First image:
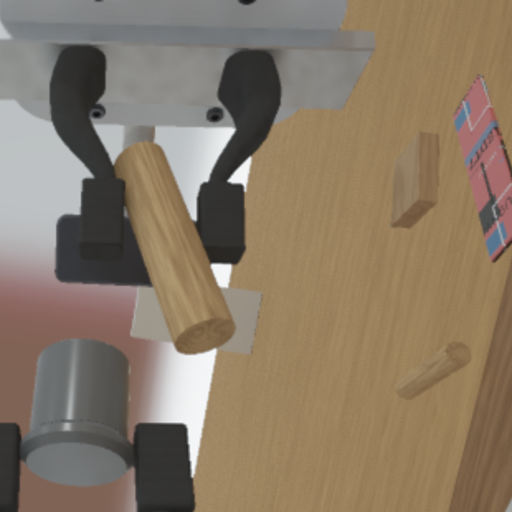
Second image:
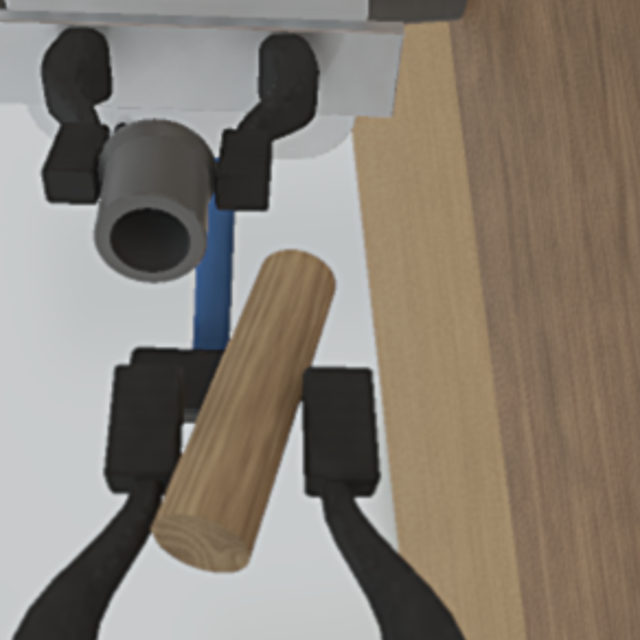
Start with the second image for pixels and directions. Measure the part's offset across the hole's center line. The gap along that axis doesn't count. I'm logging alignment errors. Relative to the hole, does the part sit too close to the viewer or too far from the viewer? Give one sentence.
It sits too far from the viewer.
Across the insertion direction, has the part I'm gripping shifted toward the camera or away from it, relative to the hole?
It has shifted away from the camera.
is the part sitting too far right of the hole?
yes
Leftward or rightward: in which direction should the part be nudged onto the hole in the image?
Leftward
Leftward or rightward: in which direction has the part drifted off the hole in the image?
Rightward
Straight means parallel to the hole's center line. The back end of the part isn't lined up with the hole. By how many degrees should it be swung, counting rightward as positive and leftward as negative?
+16°
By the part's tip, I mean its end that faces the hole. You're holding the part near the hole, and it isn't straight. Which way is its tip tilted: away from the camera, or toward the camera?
toward
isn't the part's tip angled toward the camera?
yes
